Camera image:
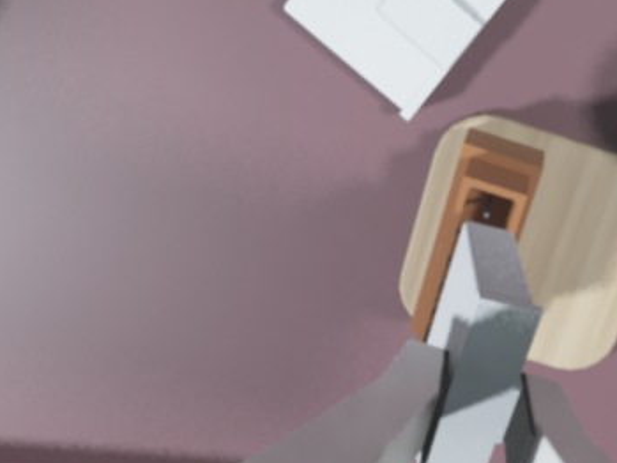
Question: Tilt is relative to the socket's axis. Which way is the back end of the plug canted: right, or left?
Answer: It's canted right.

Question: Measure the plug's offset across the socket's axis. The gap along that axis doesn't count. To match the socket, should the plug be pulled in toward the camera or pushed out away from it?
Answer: Pulled in

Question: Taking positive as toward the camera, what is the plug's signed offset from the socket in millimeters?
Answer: -1.4 mm

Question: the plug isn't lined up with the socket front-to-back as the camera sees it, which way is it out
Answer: back, away from the camera
